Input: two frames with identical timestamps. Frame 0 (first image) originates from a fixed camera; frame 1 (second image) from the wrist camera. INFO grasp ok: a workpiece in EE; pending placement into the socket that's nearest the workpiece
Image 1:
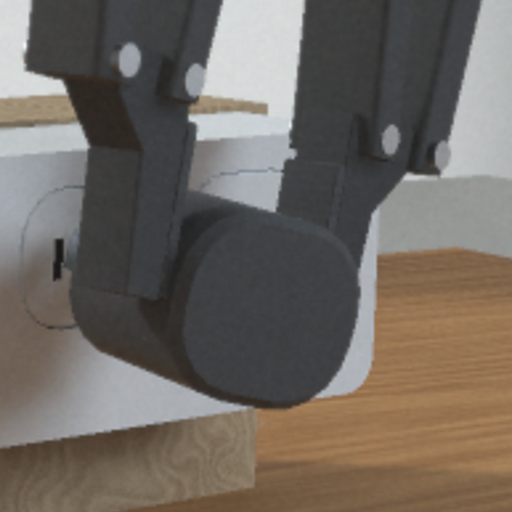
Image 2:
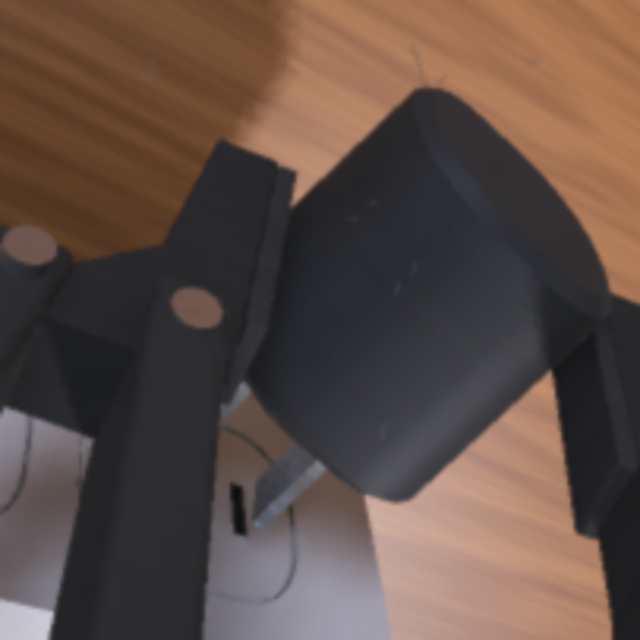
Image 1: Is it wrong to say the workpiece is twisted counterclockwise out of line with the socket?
Yes
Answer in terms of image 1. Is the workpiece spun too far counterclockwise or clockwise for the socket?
Clockwise
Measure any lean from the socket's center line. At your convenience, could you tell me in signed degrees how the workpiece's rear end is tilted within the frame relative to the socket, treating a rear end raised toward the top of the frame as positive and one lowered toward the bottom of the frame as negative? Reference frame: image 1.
-4°
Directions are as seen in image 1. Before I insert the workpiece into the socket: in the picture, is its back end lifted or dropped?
Dropped
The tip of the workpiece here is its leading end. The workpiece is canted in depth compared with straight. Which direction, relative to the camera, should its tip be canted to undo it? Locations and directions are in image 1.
Toward the camera
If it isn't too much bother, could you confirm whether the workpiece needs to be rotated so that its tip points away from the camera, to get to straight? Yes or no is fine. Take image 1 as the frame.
No
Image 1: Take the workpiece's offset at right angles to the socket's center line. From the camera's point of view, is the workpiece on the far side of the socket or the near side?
The near side
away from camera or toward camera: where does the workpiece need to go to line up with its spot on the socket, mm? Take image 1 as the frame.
away from camera, 0.8 mm
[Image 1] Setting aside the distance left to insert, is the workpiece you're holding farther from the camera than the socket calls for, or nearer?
Nearer
